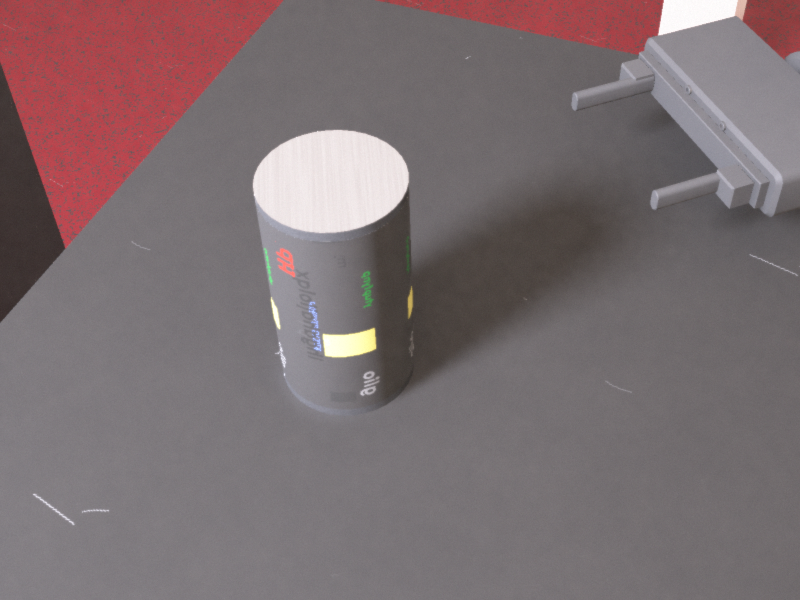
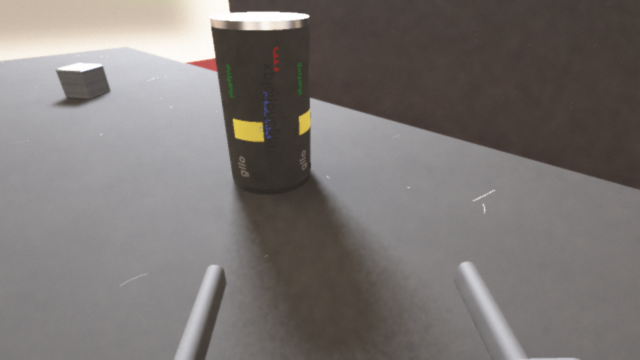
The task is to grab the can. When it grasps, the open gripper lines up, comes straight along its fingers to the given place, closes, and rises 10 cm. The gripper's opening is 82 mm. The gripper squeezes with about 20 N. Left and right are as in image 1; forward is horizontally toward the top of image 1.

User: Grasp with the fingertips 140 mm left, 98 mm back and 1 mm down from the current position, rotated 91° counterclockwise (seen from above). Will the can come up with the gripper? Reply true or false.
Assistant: true
